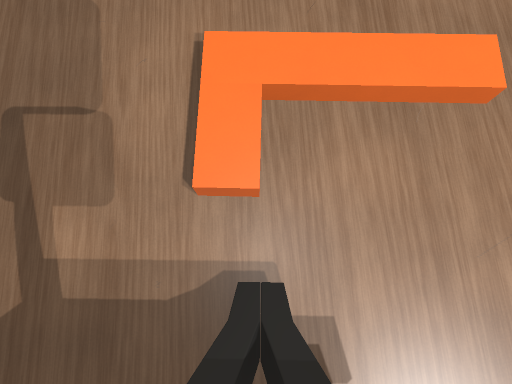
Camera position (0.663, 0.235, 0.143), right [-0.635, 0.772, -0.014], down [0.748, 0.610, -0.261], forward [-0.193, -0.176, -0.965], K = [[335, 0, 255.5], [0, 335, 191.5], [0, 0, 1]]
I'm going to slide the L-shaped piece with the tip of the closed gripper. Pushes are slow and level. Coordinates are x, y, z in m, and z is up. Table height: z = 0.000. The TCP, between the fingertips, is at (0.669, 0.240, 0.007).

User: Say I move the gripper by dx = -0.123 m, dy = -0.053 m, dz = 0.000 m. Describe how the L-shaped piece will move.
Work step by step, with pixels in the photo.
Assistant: The push goes from (260, 302) to (336, 23).
In the photo, it goes mostly up.
The center of mass is at (317, 85).
The push's line passes through the center of mass.
Pushing up, through the center of mass, slides it with almost no turn.
Answer: It slides along with almost no turn.
